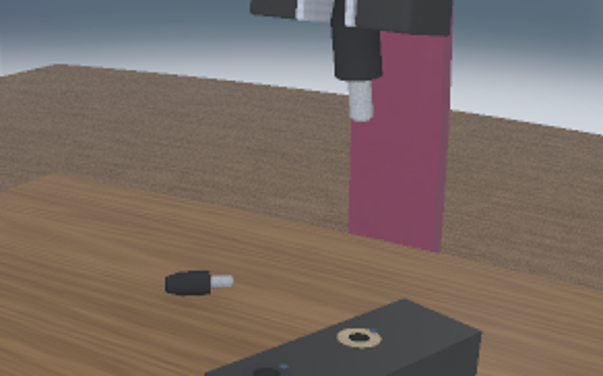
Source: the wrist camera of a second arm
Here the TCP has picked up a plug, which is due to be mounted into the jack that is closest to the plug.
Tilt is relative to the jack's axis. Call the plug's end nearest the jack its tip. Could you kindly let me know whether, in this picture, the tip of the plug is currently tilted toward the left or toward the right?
The tip is tilted toward the right.

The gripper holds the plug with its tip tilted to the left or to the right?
The tip is tilted to the right.

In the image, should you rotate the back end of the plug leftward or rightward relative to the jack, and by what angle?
Rightward, 5°

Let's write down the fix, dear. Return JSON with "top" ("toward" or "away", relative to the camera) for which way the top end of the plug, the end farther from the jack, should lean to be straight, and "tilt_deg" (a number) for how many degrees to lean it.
{"top": "away", "tilt_deg": 5}

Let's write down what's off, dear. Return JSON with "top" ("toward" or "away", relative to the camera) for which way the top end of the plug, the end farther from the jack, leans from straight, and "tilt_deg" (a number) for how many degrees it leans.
{"top": "toward", "tilt_deg": 5}

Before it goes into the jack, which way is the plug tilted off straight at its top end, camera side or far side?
Camera side

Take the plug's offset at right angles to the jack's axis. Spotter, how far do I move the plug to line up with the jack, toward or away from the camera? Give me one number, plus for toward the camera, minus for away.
-2.6 mm

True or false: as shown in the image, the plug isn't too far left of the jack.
False
